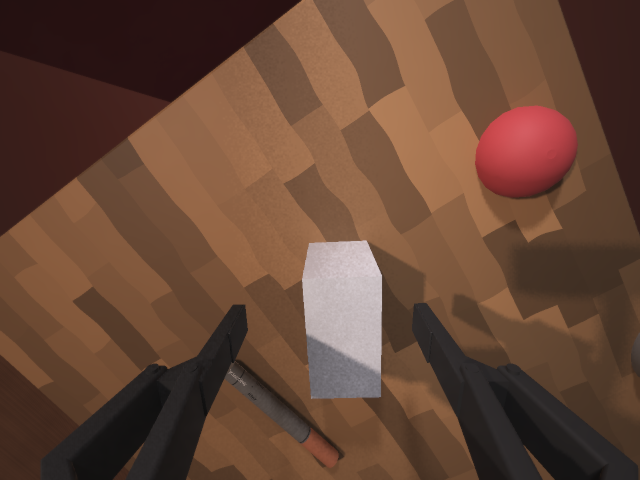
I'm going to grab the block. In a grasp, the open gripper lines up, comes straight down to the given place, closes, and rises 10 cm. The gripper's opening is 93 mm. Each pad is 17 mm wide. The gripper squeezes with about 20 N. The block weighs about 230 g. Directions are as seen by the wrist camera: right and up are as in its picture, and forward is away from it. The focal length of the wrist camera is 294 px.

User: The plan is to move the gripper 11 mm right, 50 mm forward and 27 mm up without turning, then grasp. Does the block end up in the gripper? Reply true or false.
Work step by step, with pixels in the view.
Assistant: Open fingertips: [277, 263] and [405, 262]
Their height above the table: 20 mm
Way in: clear.
The fingers overlap it by 48 mm from their tips.
Width at the pads: 44 mm
Once gripped, the pads press on it head-on.
Weight: about 230 g
Center of mass: [341, 312], 33 mm horizontally from the middle of where it's gripped
The pads can hold that.
Answer: true
